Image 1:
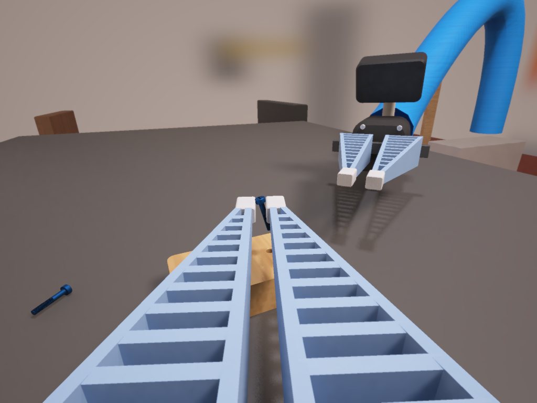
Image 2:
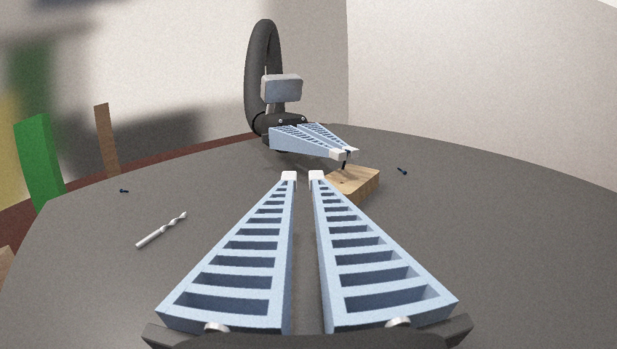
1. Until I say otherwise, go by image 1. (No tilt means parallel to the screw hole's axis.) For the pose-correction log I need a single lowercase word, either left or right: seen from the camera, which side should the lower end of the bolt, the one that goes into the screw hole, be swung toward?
left
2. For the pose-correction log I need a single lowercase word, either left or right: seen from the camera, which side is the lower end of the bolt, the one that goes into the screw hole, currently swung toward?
right
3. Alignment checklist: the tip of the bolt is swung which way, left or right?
right
